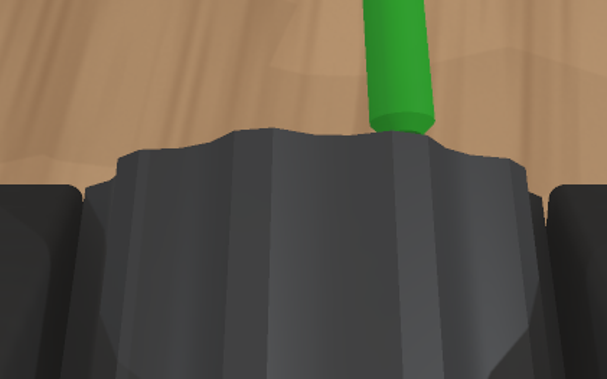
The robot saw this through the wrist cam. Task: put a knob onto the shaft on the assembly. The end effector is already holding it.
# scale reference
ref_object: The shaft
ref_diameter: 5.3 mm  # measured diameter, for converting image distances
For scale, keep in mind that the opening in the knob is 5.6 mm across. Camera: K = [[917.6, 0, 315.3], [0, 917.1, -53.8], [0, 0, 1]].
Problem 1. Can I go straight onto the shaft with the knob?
No. Shift the knob 6.8 mm to the right and 10.9 mm away from the viewer. Then guide it straight on.
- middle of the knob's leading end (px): (313,206)
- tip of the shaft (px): (403,136)
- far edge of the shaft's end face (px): (402,142)
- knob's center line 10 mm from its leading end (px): (313,371)
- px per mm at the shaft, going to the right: 12.4
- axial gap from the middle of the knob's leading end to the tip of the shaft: 8.1 mm
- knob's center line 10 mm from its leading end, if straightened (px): (317,372)
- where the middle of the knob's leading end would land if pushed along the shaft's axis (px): (310,91)
